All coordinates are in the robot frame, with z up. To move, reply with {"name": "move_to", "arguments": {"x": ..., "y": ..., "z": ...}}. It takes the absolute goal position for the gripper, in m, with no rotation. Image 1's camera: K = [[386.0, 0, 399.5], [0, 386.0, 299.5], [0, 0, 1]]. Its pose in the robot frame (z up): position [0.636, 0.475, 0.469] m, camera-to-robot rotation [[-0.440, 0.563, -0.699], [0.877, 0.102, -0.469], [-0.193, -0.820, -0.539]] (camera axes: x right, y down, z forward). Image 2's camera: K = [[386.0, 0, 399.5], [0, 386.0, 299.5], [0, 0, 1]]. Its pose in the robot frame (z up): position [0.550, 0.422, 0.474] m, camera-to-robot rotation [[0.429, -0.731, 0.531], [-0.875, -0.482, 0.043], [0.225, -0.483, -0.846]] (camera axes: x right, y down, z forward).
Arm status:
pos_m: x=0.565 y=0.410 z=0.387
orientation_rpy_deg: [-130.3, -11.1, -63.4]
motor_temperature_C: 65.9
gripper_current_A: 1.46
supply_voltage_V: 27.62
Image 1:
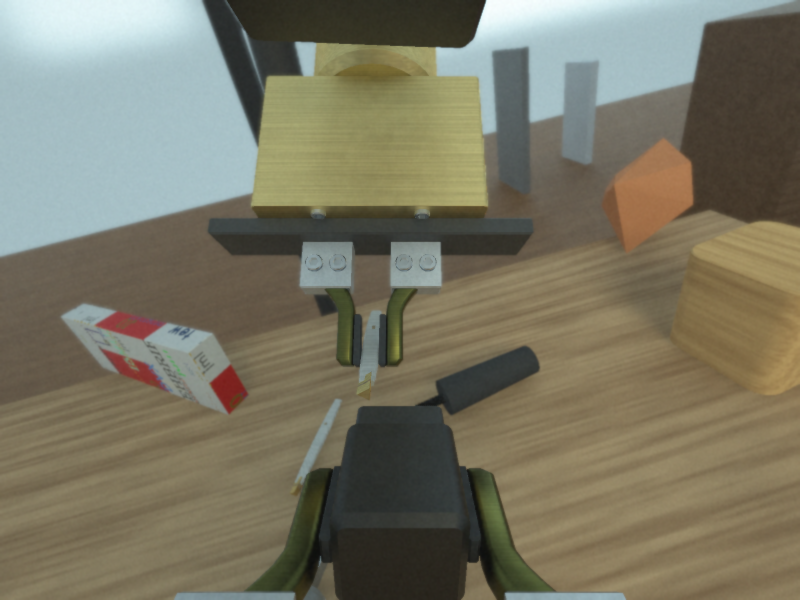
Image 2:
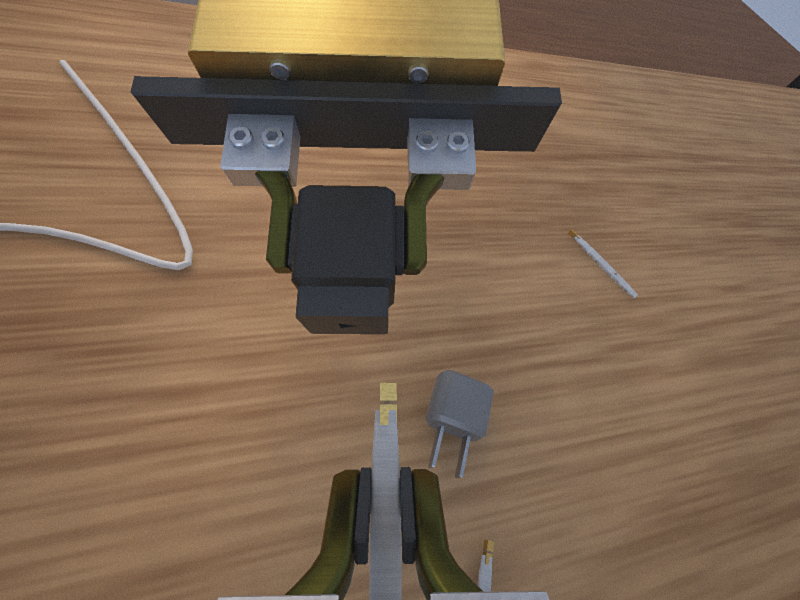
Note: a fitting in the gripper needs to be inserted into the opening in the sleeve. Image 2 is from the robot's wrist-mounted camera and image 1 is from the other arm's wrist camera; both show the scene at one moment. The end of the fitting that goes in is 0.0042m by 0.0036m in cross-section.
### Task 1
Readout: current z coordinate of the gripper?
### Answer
0.387
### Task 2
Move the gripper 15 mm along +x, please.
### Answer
{"name": "move_to", "arguments": {"x": 0.580, "y": 0.410, "z": 0.387}}
